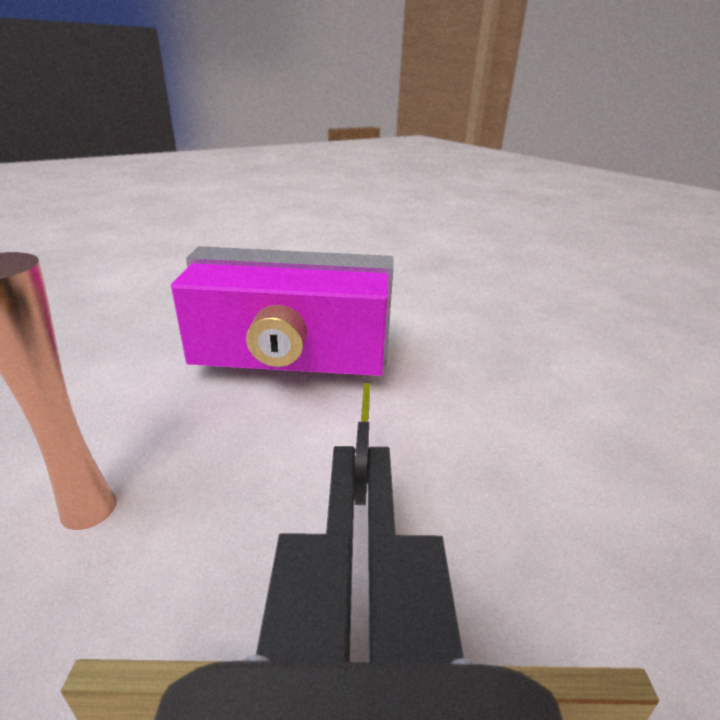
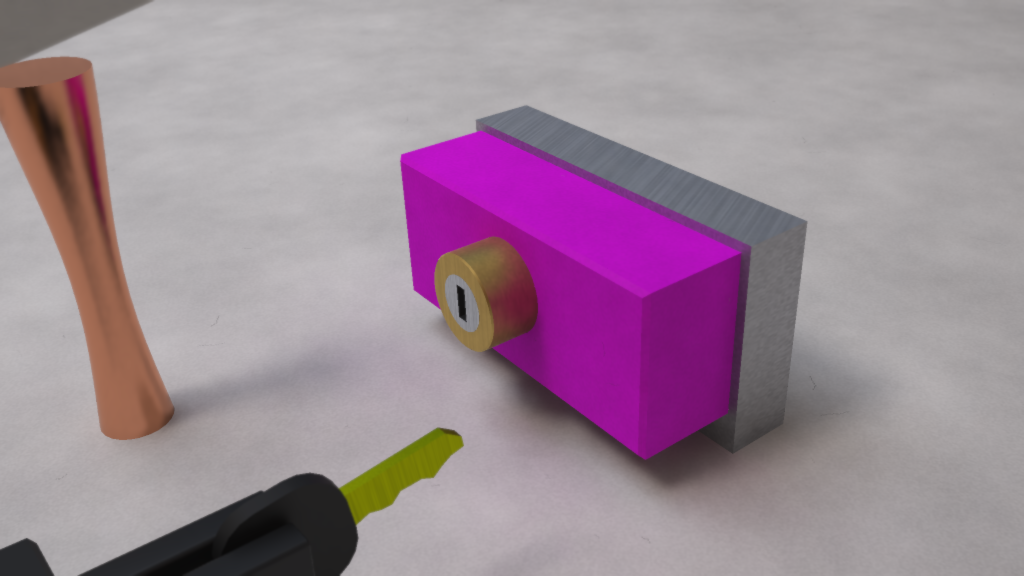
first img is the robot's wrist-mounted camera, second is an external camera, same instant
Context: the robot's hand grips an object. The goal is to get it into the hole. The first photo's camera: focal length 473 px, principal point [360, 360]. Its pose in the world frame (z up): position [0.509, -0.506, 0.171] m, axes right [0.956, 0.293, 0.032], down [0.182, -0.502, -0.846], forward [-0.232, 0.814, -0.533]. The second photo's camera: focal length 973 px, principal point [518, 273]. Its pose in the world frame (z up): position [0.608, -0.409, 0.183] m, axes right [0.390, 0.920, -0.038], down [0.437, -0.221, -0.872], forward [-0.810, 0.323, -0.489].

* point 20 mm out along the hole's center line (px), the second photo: [384, 334]
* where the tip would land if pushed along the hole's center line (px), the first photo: [370, 347]
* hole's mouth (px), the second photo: [461, 303]
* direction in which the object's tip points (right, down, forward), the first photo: [0.06, -0.64, 0.76]
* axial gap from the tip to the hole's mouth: 27.5 mm

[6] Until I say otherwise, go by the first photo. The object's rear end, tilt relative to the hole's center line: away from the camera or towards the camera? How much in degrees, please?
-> 8 deg away

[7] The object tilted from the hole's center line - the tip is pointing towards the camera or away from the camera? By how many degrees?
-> 8 deg towards

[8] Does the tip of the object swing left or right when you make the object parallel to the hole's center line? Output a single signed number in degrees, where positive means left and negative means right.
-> -2
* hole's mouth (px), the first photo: [274, 343]
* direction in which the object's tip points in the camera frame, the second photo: [0.79, -0.44, 0.44]
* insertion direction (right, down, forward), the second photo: [0.80, -0.32, 0.51]
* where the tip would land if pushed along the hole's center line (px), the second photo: [575, 381]
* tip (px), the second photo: [459, 438]
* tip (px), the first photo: [367, 385]
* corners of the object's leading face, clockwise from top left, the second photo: [454, 430], [461, 436], [464, 445], [456, 439]
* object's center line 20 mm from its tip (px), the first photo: [364, 426]

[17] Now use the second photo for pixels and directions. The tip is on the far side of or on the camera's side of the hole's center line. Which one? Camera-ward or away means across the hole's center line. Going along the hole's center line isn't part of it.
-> camera's side

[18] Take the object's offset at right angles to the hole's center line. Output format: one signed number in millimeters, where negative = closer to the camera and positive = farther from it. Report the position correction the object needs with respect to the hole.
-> 31.9
